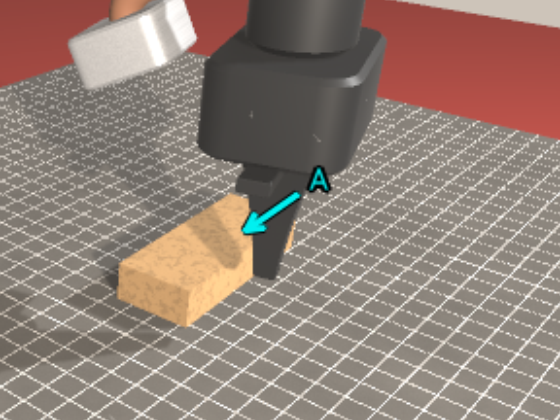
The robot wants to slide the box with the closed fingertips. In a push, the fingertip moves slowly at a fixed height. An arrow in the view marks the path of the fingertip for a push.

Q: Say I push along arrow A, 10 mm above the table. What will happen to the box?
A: It slides along with almost no turn.
